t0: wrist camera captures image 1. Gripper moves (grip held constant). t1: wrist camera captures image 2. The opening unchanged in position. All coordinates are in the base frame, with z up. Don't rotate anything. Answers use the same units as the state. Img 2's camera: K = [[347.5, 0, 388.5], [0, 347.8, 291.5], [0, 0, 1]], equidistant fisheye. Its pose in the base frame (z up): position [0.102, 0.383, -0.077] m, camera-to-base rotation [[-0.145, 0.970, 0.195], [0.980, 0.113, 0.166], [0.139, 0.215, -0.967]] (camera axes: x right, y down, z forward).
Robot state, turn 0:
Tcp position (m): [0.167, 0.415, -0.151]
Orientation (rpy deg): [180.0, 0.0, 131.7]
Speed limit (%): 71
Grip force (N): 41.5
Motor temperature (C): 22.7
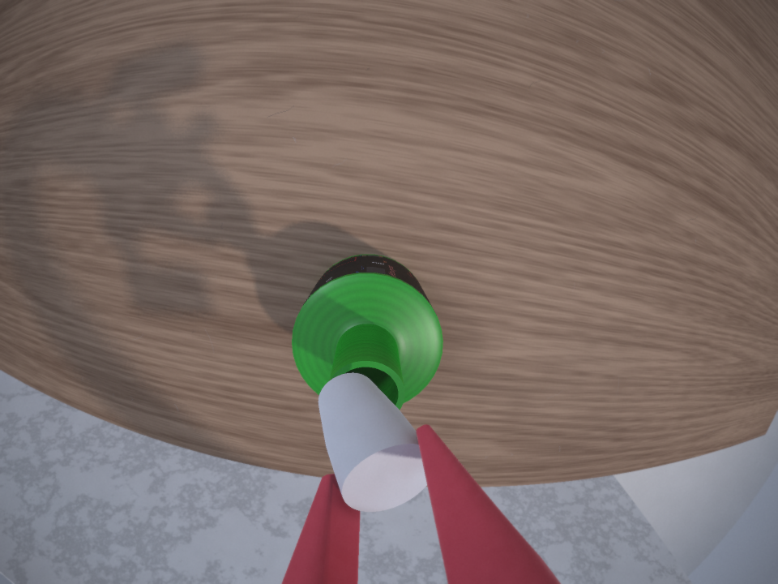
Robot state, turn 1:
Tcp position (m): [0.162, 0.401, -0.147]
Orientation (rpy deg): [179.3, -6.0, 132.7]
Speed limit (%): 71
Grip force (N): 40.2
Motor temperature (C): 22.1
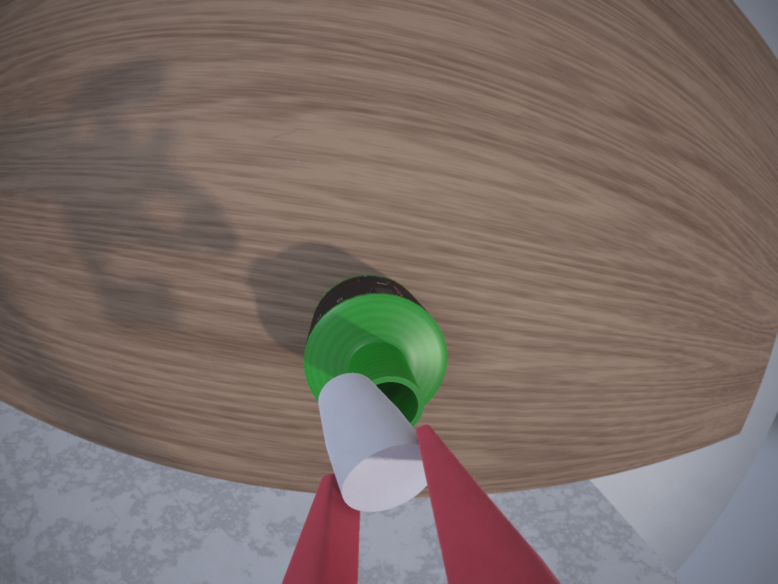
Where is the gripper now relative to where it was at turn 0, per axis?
[-0.005, -0.014, 0.004]
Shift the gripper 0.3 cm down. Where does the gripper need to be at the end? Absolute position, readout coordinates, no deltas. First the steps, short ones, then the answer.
Now at [0.162, 0.401, -0.147]
Move by [0.000, 0.000, -0.003]
x: 0.162 + 0.000 = 0.162
y: 0.401 + 0.000 = 0.401
z: -0.147 - 0.003 = -0.150
=> [0.162, 0.401, -0.150]
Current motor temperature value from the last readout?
22.1 C
